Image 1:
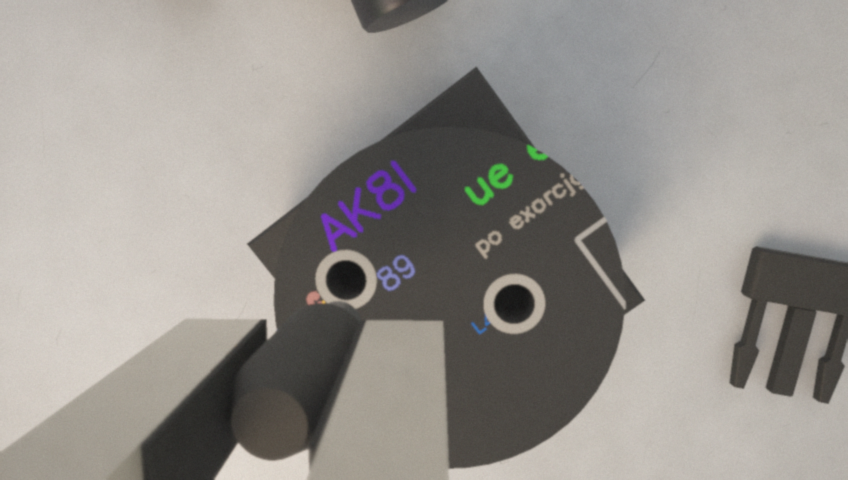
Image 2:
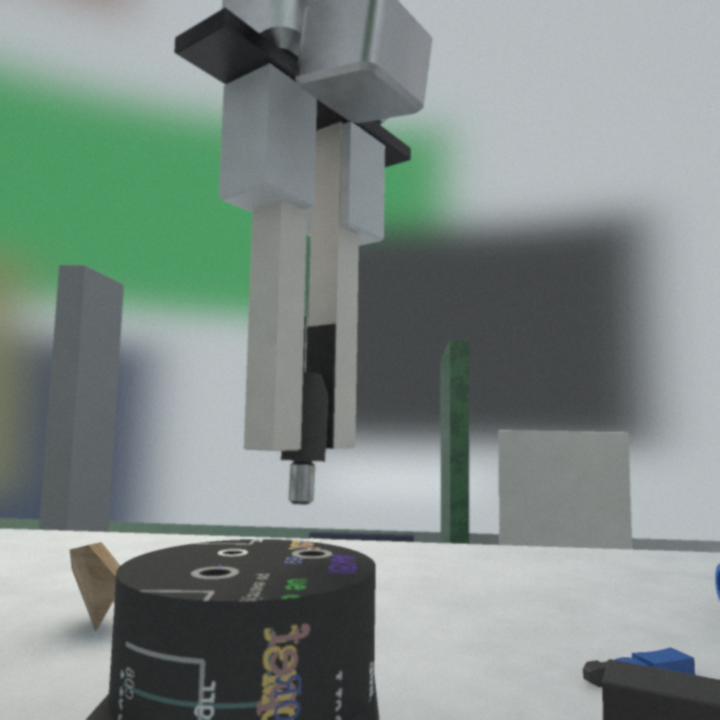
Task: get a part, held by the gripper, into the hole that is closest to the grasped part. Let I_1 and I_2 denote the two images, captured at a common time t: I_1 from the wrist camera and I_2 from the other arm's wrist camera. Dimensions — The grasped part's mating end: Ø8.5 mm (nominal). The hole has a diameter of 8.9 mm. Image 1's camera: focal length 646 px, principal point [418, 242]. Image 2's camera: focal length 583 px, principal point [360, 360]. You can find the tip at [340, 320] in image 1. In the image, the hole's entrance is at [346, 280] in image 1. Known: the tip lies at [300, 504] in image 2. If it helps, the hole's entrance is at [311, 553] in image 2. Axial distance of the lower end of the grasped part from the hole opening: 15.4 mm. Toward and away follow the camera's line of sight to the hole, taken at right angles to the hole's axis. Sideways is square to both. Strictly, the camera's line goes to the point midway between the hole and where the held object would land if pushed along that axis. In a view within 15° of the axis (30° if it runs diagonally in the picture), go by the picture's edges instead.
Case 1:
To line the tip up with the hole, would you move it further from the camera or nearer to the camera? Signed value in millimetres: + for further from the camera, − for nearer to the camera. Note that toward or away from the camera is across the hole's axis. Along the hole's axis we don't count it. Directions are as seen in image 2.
-2
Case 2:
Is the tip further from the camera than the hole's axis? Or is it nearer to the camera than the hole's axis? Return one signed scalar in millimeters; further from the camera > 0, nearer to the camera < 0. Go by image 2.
2
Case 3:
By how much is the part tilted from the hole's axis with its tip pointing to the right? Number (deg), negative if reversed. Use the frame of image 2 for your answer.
-1
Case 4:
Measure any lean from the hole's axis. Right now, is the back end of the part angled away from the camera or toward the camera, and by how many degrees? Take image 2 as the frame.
Away from the camera, 3 degrees
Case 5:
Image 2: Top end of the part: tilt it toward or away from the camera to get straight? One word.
toward
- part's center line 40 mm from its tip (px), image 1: [277, 413]
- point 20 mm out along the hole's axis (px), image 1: [330, 303]
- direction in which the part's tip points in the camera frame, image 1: [0.09, -0.18, 0.98]
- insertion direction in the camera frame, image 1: [0.03, -0.16, 0.99]
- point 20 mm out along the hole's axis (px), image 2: [313, 490]
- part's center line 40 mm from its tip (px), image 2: [306, 384]
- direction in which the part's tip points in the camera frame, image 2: [-0.03, 0.98, -0.17]
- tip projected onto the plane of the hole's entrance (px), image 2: [299, 552]
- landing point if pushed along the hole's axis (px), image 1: [351, 300]
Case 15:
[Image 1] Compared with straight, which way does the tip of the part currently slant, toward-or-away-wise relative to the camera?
Toward the camera
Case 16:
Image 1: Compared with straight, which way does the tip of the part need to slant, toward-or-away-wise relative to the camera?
Away from the camera
